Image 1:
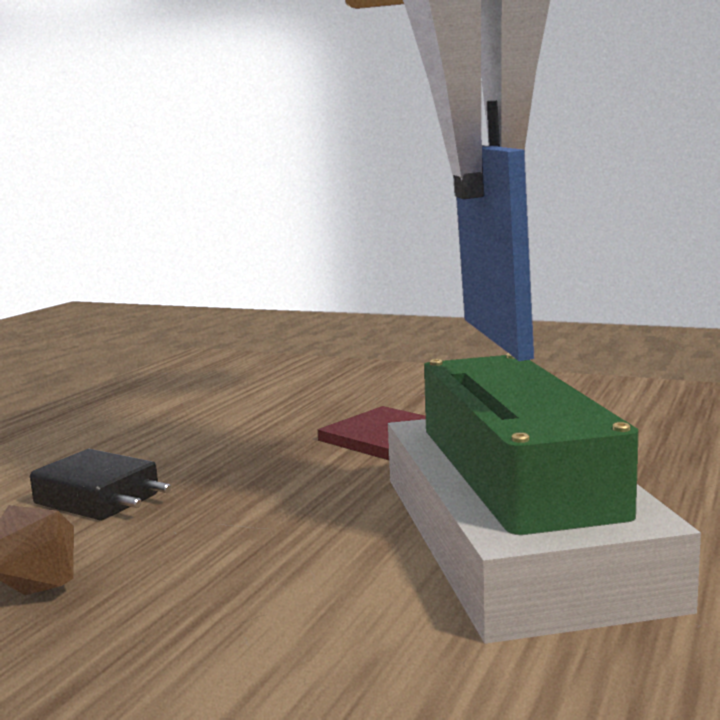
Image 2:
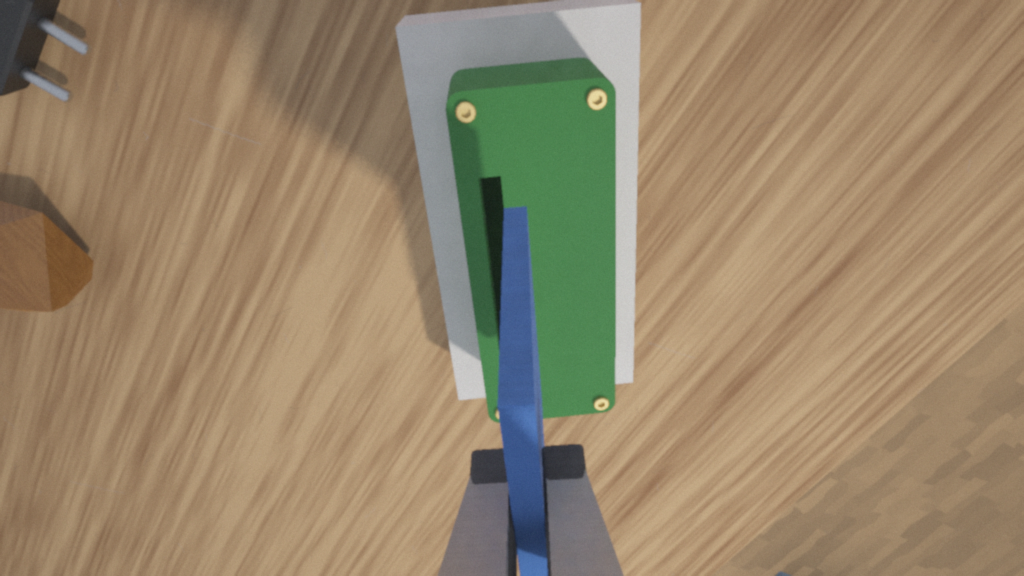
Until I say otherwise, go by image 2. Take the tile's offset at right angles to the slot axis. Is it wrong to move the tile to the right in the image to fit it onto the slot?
Yes
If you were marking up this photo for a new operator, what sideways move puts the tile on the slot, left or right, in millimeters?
Left, 6 mm
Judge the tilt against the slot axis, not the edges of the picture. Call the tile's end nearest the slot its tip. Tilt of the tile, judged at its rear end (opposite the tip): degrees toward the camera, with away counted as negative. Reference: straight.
-2°
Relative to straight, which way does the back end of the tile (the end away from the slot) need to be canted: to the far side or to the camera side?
Camera side
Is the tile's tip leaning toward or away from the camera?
It's leaning toward the camera.
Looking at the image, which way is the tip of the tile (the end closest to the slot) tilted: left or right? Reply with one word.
right
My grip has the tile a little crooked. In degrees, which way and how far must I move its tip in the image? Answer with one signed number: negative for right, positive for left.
3°
